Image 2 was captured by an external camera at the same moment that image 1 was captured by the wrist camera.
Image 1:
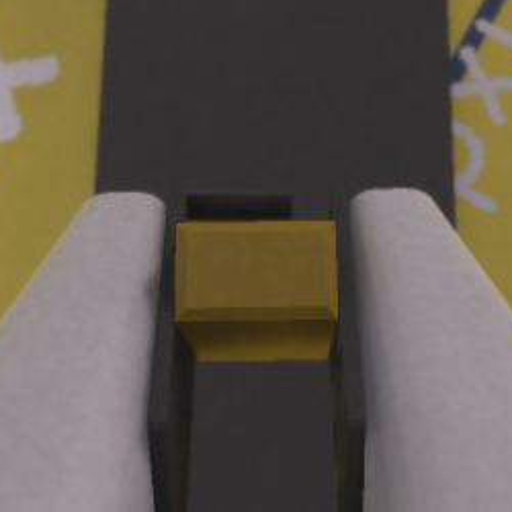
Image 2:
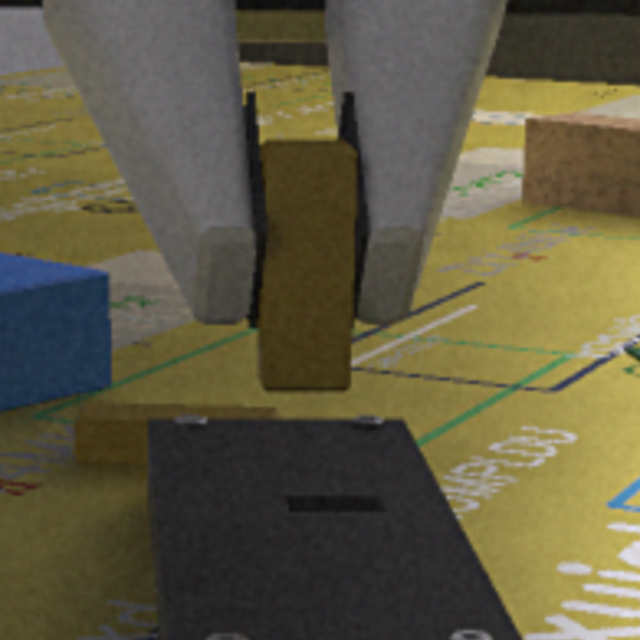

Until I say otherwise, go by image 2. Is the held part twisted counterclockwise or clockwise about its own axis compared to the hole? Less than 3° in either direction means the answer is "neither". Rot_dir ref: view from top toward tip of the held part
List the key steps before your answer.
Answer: Across its tip, its midline runs from (265, 388) to (340, 387)
Matched to the hole, that would run from (265, 388) to (341, 388)
So it's rolled about 2° counterclockwise
Final answer: neither
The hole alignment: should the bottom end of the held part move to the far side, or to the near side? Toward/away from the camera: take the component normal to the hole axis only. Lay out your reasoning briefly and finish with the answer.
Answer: Tip at (303, 388), hole at (334, 503)
Gap along the axis ≈ 11.5 mm
Pushed straight in, it lands at (301, 482)
Its miss has a component of 20.9 px to the far side
Scale that way ≈ 2.21 px/mm
Offset = 20.9 / 2.21 = 9.5 mm
Final answer: near side
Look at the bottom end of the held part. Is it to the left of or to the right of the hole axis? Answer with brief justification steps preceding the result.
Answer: Tip at (303, 388), hole at (334, 503)
Gap along the axis ≈ 11.5 mm
Pushed straight in, it lands at (301, 482)
Its miss has a component of 33.8 px left
Scale that way ≈ 8.46 px/mm
Offset = 33.8 / 8.46 = 4.0 mm
Final answer: left
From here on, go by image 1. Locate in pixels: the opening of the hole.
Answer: (234, 229)
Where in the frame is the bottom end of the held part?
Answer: (262, 321)
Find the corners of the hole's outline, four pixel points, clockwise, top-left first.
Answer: (177, 192), (292, 194), (291, 266), (174, 264)
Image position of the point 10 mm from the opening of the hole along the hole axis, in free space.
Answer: (229, 208)
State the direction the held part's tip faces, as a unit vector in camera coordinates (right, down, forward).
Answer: [0.03, 0.37, 0.93]
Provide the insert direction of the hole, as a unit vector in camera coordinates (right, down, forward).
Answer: [0.03, 0.37, 0.93]
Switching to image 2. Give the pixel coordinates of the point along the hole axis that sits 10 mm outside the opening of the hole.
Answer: (337, 419)
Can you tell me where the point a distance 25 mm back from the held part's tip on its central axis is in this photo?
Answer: (307, 174)
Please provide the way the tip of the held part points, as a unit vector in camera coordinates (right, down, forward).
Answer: [-0.02, 0.95, 0.33]
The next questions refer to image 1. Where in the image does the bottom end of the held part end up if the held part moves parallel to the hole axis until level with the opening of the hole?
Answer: (264, 336)
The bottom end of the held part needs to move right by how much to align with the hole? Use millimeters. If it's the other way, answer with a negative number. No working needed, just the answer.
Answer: -2.9
